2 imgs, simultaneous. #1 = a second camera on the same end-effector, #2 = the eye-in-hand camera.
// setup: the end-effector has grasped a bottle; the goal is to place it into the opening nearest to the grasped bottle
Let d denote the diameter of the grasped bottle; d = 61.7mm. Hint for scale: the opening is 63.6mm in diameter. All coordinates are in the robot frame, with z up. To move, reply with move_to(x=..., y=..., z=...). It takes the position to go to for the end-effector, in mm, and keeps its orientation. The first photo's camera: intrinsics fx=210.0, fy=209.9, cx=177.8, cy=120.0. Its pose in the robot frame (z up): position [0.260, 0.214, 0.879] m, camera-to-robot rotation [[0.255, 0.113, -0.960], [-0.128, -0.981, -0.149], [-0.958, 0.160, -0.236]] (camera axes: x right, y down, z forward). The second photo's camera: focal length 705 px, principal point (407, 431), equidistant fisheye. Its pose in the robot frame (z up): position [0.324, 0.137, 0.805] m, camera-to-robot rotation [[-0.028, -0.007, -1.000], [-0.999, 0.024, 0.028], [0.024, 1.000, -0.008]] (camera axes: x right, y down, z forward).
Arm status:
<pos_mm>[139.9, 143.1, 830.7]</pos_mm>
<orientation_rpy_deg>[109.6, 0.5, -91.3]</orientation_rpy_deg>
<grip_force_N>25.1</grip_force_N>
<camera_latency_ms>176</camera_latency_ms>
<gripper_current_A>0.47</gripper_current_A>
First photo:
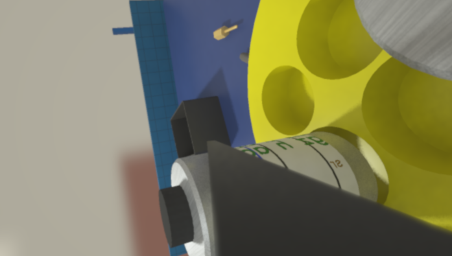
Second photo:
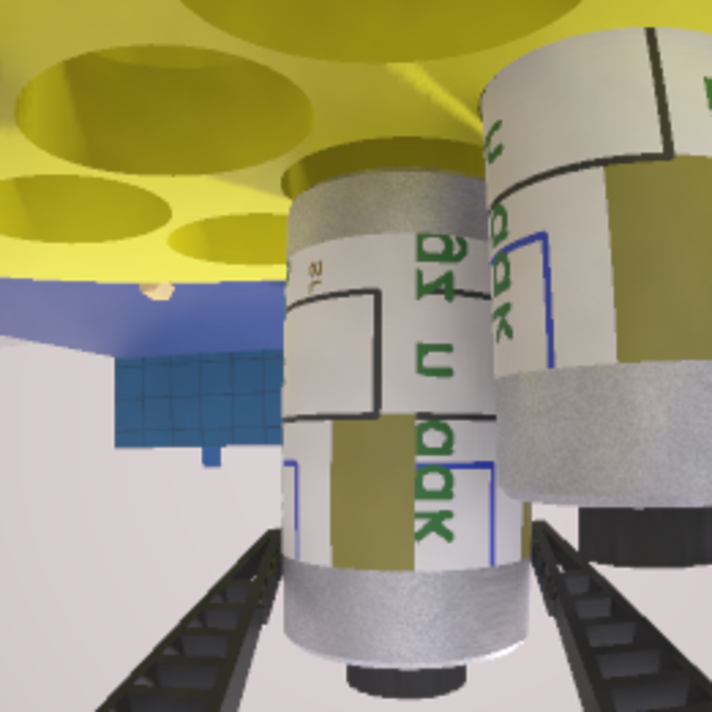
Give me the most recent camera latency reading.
176 ms
